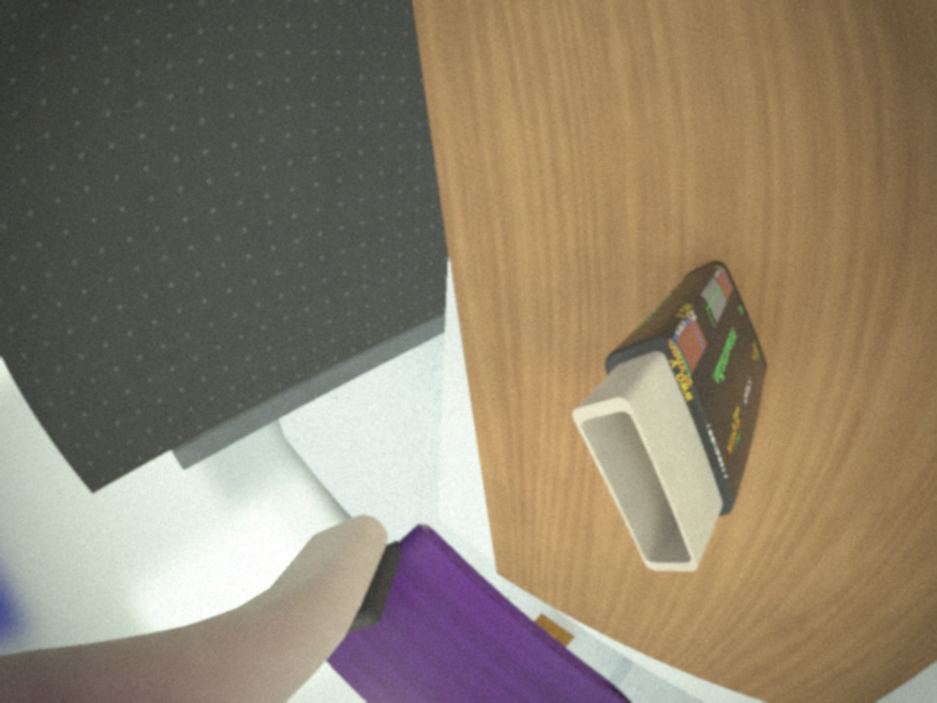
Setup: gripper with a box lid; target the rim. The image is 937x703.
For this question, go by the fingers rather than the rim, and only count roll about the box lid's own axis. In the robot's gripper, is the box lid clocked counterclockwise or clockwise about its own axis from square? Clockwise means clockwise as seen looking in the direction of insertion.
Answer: counterclockwise
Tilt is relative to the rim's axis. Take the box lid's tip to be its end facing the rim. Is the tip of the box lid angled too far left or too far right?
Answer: Too far right
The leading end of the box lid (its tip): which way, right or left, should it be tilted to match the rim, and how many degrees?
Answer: Left, 5°
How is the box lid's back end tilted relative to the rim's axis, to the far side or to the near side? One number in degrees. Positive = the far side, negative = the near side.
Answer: +23
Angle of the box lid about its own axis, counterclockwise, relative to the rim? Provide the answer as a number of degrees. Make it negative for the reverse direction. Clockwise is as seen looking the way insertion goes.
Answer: +27
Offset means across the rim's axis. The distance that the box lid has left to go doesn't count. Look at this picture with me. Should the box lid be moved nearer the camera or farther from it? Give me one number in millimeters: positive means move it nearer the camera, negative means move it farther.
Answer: +2.7 mm
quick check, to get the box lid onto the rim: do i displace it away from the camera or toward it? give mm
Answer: toward the camera, 2.7 mm
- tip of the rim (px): [640, 497]
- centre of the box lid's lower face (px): [531, 623]
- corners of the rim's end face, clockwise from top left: [569, 410], [625, 395], [699, 571], [647, 569]
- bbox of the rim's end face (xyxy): [569, 395, 699, 571]
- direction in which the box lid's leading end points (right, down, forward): [0.71, -0.64, 0.30]
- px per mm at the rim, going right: 4.5
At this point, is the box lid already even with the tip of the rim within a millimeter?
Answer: no
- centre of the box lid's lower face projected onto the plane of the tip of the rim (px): [626, 498]
